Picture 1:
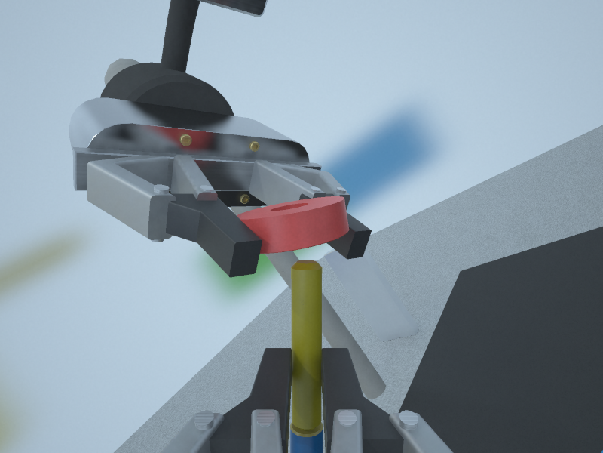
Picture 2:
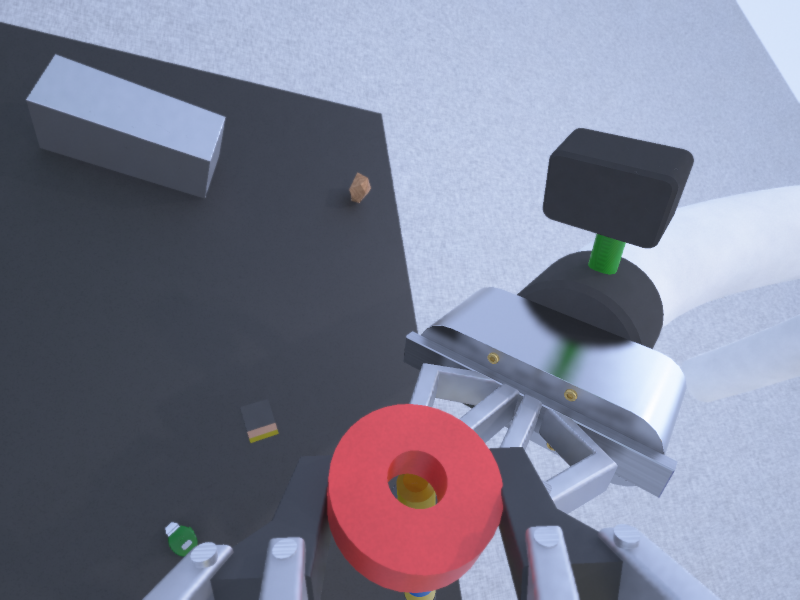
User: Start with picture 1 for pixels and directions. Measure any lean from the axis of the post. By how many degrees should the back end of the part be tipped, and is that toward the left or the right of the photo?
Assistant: 10°, toward the right.
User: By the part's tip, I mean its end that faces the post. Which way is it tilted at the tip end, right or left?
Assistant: right
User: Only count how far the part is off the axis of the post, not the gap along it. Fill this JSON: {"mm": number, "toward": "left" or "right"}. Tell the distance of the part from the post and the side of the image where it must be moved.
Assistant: {"mm": 4.0, "toward": "right"}
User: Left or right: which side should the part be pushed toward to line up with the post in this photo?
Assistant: right
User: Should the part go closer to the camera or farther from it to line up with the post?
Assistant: Closer
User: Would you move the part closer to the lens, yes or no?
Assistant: Yes
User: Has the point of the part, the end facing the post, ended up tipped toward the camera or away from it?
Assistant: Away from it
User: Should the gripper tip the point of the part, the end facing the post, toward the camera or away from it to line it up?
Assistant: Toward the camera
